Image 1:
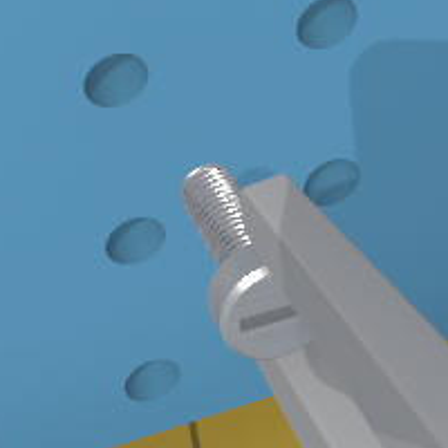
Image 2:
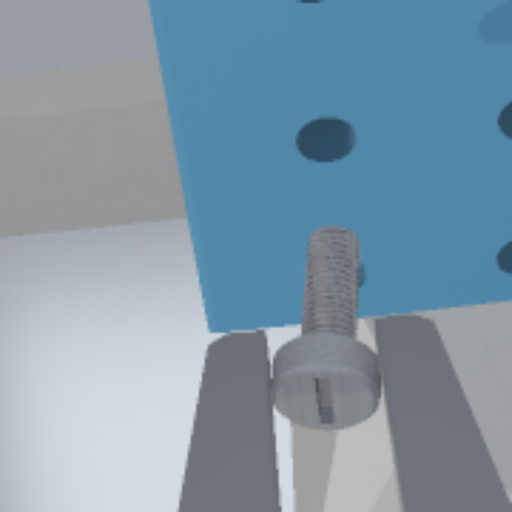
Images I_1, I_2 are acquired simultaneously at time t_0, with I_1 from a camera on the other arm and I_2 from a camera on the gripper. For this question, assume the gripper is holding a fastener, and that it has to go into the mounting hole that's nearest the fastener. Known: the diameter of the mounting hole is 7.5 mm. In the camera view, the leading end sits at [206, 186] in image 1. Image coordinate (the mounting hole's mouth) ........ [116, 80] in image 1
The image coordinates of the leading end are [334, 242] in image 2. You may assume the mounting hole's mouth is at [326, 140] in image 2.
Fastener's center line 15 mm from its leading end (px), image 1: [253, 270]
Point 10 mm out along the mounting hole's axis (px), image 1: [144, 136]
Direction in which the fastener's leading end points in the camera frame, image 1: [-0.33, -0.49, 0.81]
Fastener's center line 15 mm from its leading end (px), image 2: [328, 346]
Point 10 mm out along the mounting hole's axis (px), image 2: [333, 196]
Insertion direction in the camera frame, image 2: [-0.09, -0.66, 0.74]
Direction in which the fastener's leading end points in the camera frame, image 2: [0.04, -0.68, 0.73]
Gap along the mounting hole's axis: 20.6 mm
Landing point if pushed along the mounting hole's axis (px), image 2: [319, 120]
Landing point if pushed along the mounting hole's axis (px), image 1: [144, 68]
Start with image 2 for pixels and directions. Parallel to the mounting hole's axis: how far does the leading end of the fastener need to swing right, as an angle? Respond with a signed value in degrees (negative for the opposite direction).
-8
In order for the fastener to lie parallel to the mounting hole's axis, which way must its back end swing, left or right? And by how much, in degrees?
8° right
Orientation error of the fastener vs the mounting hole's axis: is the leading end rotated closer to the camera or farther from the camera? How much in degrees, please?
1° closer
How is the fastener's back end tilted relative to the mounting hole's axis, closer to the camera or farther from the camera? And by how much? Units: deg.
1° farther
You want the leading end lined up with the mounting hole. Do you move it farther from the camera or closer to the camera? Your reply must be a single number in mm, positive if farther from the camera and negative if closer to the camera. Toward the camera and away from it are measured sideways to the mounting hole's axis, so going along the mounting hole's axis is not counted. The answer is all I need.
+3.3
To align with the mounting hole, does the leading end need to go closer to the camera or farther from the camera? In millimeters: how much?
3.3 mm farther
